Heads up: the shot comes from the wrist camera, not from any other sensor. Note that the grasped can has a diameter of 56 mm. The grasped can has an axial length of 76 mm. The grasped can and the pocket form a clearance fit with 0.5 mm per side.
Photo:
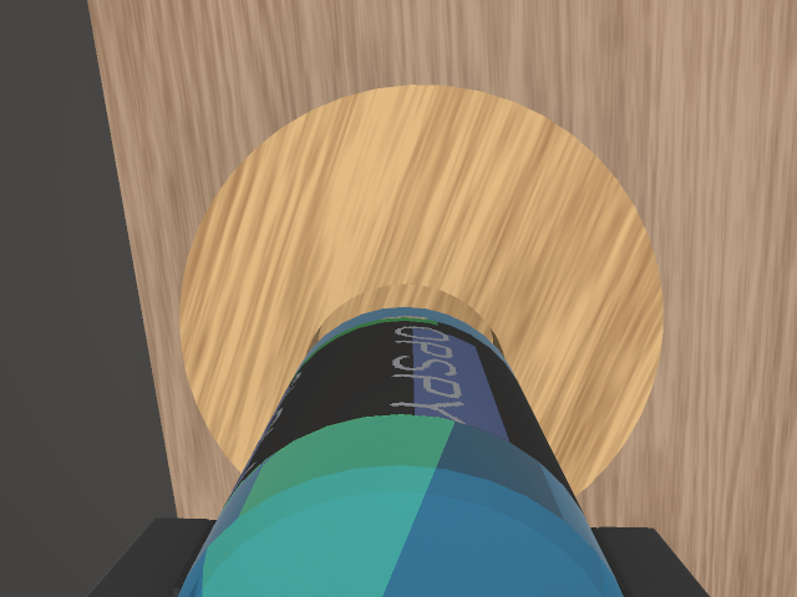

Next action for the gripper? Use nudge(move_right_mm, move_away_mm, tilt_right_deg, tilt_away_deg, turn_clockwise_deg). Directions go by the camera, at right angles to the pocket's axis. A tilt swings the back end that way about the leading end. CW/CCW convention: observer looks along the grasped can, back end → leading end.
nudge(0.0, 0.5, 0, 0, 0)
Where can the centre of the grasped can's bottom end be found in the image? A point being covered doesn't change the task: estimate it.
(404, 418)
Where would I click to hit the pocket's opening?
(404, 385)
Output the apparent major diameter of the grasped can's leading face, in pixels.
217
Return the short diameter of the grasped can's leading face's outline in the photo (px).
200
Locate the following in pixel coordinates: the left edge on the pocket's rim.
(302, 383)
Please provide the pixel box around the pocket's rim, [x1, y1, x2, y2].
[302, 284, 507, 478]
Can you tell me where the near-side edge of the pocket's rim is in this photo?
(406, 284)
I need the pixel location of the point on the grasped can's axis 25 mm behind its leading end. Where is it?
(403, 471)
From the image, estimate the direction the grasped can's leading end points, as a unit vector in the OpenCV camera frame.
[0.02, -0.22, 0.97]
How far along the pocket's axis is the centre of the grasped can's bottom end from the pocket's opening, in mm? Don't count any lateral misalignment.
23.3 mm
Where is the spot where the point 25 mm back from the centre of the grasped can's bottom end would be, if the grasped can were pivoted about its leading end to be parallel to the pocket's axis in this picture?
(403, 471)
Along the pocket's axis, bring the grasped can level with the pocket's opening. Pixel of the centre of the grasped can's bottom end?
(405, 383)
